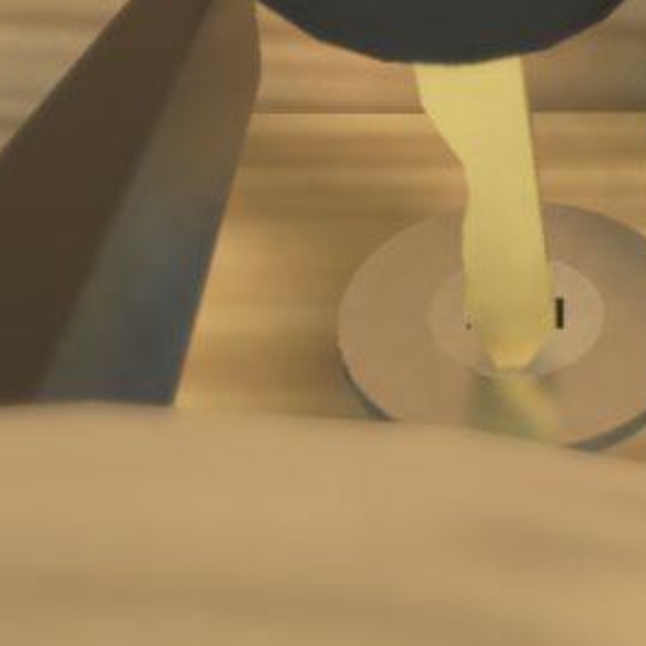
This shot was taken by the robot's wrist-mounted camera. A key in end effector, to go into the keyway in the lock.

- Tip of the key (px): (512, 351)
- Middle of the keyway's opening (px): (516, 313)
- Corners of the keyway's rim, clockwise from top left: (469, 297), (564, 298), (564, 329), (467, 329)
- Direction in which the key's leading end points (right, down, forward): [0.11, 0.85, 0.52]
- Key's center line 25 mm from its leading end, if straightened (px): (503, 46)
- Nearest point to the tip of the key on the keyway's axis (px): (516, 311)
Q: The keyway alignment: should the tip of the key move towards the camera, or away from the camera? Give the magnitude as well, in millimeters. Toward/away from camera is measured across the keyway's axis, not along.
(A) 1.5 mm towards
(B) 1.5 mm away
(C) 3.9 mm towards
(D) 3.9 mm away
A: D
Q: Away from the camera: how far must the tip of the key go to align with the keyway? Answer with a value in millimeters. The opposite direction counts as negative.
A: 3.9
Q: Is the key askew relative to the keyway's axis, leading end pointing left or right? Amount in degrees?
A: Right, 5°
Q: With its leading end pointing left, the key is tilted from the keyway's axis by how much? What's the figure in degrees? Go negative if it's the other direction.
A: -5
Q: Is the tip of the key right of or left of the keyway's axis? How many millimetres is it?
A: Left, 0.3 mm
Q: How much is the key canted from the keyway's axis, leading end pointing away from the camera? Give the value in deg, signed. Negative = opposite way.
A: 0
